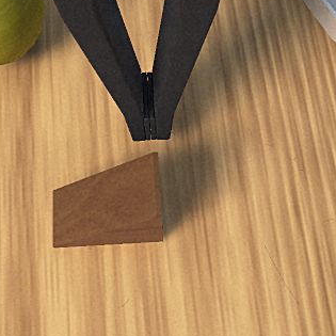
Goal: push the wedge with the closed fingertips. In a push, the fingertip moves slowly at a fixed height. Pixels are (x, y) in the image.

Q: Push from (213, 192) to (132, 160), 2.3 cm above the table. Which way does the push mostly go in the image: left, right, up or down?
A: left

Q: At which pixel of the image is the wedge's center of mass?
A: (120, 207)

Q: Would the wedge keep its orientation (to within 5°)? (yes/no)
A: no
